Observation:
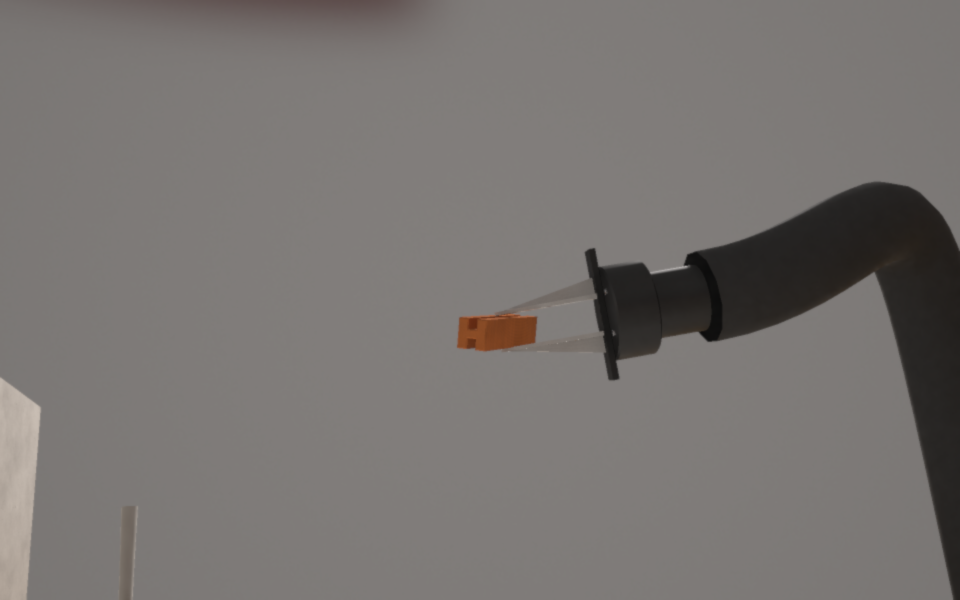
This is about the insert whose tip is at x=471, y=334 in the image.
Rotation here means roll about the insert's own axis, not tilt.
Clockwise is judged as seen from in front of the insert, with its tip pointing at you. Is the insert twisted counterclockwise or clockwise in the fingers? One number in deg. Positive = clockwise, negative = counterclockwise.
16

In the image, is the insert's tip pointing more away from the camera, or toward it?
Toward
